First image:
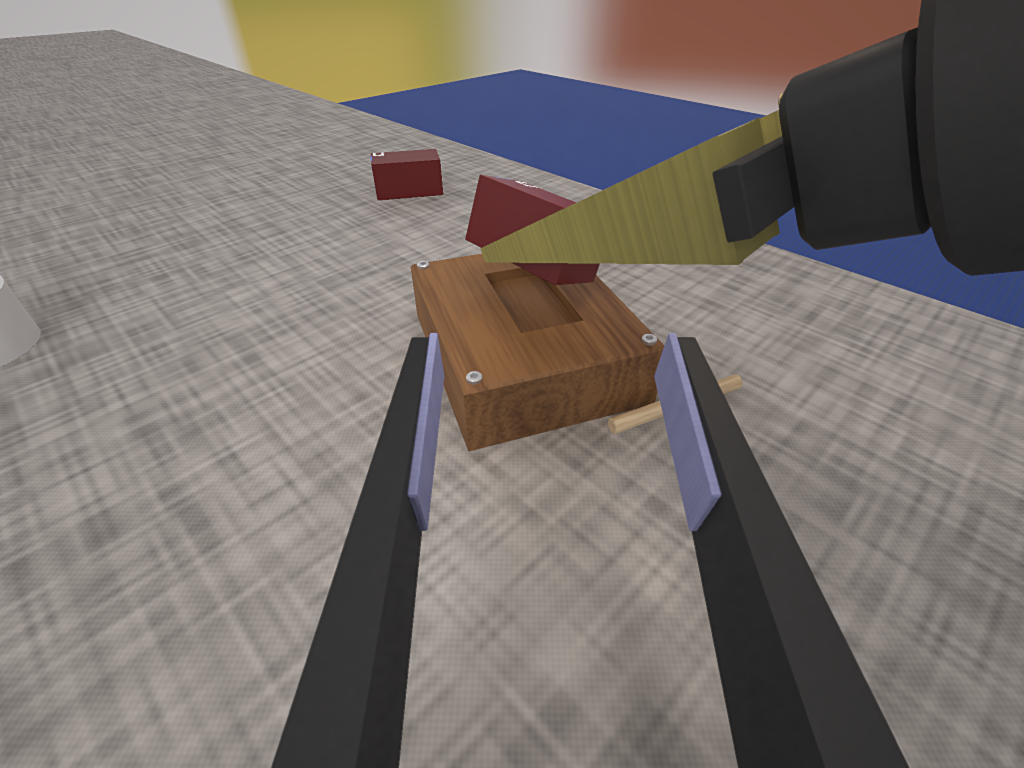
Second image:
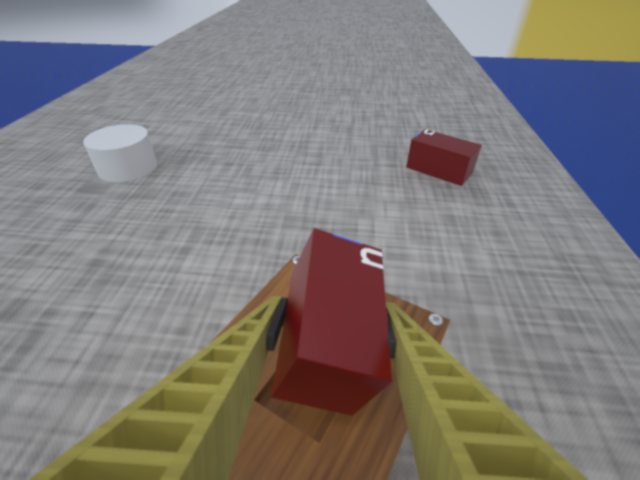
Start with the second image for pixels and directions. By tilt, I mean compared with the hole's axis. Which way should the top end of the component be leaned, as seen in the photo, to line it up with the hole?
Left

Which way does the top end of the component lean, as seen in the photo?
Right

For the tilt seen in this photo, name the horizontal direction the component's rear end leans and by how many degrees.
Right, 20°

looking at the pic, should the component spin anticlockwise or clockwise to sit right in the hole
clockwise

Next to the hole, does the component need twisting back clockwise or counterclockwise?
clockwise

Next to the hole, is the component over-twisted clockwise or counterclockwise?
counterclockwise

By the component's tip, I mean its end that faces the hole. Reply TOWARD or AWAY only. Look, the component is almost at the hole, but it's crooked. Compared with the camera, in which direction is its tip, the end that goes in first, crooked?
AWAY

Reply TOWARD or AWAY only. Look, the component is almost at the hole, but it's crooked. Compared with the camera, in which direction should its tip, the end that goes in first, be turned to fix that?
TOWARD

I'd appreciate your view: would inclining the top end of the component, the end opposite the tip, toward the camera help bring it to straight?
No

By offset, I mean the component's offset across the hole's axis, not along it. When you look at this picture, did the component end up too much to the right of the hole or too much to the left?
left
